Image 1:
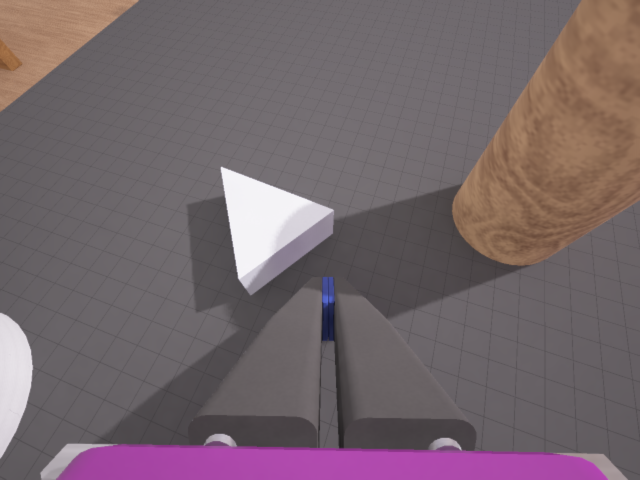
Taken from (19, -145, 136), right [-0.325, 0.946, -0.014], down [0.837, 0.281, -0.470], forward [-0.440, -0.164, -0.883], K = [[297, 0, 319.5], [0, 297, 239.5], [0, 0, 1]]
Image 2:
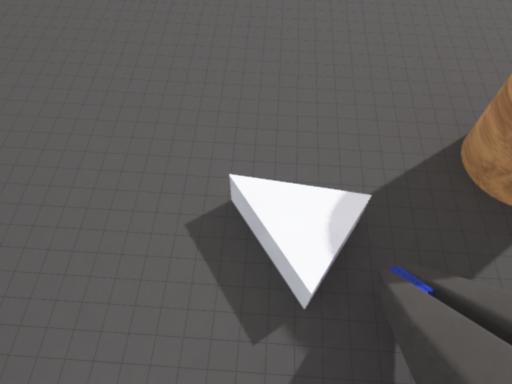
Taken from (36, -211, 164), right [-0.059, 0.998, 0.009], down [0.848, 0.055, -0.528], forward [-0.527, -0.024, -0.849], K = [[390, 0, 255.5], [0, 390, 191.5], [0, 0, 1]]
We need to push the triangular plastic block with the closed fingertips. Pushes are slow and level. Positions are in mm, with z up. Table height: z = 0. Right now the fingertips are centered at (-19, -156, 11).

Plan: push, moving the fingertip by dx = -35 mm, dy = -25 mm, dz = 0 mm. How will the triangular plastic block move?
It slides, and turns counterclockwise by about 35° (seen from above).

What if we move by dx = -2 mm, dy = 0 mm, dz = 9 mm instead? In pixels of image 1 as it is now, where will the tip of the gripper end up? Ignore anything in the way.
(329, 281)

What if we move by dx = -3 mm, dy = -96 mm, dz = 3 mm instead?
(141, 224)
